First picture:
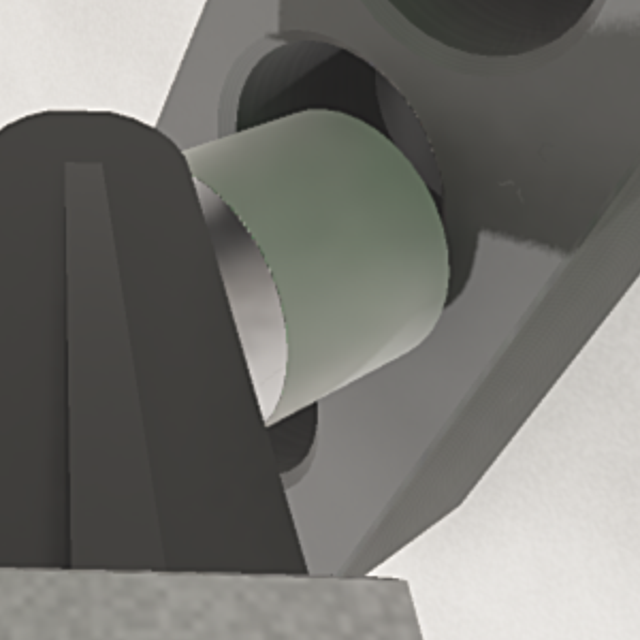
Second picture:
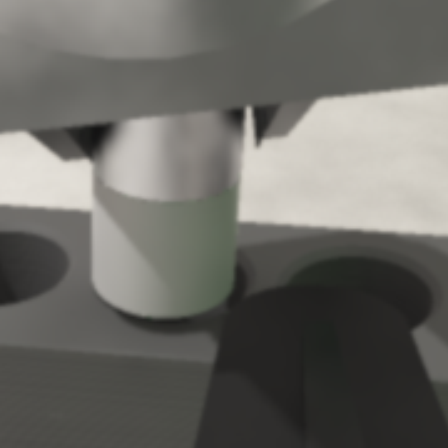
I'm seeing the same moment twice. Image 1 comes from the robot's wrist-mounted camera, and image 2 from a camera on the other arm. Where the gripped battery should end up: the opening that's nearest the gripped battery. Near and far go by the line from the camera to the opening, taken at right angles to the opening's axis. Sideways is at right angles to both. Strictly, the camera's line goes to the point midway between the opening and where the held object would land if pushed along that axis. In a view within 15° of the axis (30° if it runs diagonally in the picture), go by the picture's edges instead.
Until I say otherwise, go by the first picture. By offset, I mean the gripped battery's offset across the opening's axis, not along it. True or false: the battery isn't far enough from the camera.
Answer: True
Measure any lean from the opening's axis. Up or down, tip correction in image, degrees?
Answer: Up 3°
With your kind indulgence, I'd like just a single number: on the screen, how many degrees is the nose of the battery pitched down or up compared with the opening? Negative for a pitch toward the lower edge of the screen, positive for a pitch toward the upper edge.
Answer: -3°
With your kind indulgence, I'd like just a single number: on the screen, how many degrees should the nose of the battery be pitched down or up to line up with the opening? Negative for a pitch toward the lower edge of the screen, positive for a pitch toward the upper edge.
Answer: +3°
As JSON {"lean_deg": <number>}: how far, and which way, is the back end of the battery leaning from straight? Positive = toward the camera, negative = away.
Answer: {"lean_deg": 3}
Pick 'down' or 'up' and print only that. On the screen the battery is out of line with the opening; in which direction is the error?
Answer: down
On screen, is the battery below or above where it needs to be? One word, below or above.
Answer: below
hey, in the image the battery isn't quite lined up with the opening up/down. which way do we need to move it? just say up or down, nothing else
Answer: up
